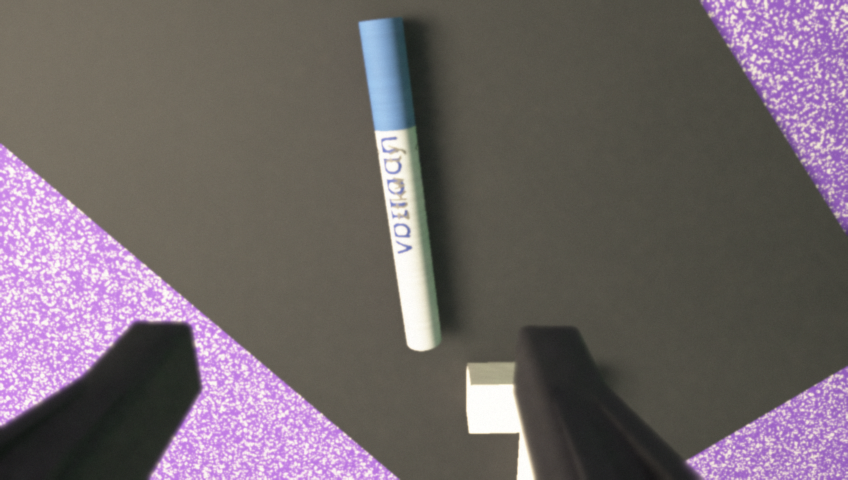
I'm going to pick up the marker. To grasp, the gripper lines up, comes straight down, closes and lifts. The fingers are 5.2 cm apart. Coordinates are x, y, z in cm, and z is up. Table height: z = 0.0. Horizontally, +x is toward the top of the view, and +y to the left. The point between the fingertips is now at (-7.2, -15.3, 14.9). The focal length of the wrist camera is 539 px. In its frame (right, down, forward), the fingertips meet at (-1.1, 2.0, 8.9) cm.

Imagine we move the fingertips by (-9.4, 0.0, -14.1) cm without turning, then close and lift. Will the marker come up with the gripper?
No

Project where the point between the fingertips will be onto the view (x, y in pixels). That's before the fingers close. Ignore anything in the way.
(400, 354)
